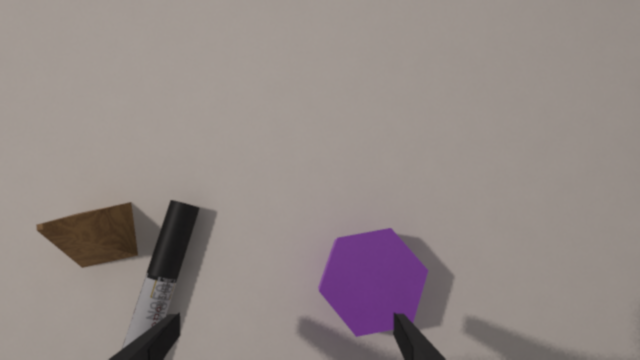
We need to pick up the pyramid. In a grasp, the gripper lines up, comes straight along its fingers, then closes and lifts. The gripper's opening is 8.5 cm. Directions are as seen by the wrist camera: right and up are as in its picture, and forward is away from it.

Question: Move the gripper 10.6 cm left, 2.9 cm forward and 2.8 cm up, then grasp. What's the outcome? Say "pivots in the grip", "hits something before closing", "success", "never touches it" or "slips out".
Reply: success

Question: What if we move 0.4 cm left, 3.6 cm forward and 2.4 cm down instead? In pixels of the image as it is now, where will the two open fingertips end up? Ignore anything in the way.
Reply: (198, 345) and (370, 345)

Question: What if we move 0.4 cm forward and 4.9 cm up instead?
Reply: (183, 201) and (391, 202)

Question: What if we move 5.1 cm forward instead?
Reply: (215, 288) and (375, 288)

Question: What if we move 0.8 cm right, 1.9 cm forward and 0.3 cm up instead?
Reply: (213, 300) and (402, 300)

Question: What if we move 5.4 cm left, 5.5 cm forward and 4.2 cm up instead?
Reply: (118, 208) and (275, 208)

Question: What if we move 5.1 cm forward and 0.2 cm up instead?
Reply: (215, 283) and (375, 283)

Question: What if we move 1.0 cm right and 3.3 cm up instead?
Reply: (205, 240) and (418, 240)

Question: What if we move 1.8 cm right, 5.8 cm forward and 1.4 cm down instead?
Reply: (251, 310) and (405, 309)
